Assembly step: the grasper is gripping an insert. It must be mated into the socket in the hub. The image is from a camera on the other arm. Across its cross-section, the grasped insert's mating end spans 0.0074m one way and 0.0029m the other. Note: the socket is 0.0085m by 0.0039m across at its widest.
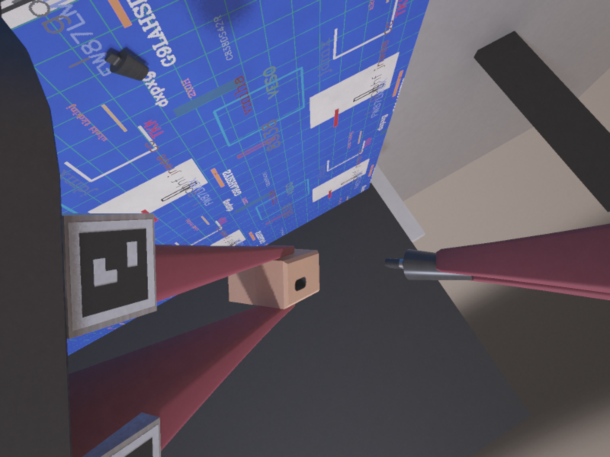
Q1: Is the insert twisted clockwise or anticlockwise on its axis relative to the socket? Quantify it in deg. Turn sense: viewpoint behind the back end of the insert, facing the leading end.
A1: clockwise, 18°
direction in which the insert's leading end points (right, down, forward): [-0.87, -0.03, 0.48]
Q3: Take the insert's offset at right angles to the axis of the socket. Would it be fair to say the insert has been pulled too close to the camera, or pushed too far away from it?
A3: pushed
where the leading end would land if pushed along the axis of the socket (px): [312, 257]
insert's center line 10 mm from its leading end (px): [415, 265]
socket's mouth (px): [300, 283]
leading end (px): [387, 263]
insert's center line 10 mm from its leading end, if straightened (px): [415, 264]
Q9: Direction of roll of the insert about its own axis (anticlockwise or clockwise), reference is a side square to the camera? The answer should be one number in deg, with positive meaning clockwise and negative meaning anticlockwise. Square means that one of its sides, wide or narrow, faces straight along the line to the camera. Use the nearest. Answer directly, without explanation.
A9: 7
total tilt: 0°
